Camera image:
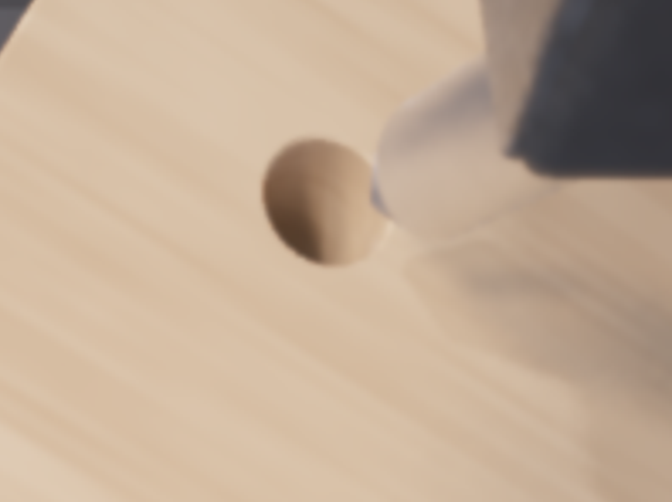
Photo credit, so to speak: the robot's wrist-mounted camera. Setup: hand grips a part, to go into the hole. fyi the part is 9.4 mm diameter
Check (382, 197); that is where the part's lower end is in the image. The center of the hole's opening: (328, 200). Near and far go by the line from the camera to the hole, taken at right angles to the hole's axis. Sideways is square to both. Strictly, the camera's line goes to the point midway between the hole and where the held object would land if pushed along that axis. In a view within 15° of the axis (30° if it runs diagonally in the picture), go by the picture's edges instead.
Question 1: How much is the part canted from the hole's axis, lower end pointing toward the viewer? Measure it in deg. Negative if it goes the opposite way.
-3
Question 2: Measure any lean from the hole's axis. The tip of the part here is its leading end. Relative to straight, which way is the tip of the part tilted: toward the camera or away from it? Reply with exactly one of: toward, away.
away
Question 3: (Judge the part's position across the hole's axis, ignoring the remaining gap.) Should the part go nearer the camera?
No
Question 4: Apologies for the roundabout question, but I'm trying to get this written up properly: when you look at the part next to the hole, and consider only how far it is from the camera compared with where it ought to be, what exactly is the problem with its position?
It's too close to the camera
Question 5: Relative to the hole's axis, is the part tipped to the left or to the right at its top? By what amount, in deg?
15° right
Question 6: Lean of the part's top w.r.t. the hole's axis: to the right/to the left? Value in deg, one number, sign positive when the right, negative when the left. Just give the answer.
15
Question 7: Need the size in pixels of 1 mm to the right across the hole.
12.6
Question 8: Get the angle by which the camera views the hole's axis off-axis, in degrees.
38
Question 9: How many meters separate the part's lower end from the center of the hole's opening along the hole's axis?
0.0082 m
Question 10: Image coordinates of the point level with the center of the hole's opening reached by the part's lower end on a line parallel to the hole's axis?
(335, 256)
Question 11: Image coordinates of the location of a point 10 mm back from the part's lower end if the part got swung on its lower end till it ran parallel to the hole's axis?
(453, 109)
